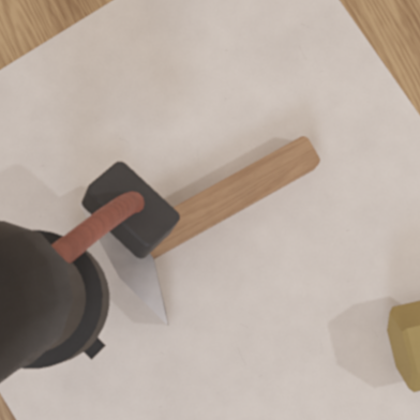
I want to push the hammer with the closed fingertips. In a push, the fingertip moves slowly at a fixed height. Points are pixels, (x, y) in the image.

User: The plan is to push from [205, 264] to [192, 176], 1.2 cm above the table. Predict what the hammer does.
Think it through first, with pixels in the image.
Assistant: In the image, it goes mostly up.
The center of mass is at [134, 243].
The push's line passes right of the center of mass.
Pushing up, right of the center of mass, turns it counterclockwise.
Answer: It slides, and turns counterclockwise by about 35° (seen from above).
